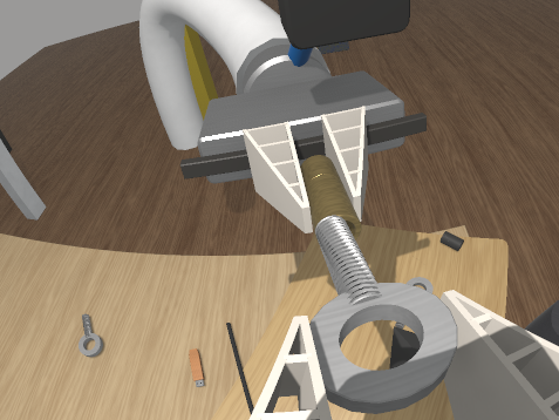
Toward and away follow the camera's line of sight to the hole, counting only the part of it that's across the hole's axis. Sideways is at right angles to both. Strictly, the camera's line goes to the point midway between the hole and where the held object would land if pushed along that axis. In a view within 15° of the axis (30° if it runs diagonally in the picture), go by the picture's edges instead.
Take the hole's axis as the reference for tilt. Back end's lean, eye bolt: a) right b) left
a

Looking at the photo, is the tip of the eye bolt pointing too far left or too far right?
It's pointing too far left.

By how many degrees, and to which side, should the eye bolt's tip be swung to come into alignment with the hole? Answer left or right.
4 degrees, right

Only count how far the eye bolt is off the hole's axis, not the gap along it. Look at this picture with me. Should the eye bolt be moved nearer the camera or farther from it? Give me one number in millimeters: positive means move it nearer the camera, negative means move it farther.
-6 mm

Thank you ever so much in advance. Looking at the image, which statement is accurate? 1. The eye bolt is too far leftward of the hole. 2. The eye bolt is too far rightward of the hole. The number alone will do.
1

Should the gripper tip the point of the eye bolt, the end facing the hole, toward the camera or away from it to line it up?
Toward the camera

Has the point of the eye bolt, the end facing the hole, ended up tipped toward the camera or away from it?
Away from it

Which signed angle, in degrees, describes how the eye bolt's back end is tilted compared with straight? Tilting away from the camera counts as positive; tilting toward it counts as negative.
-4°
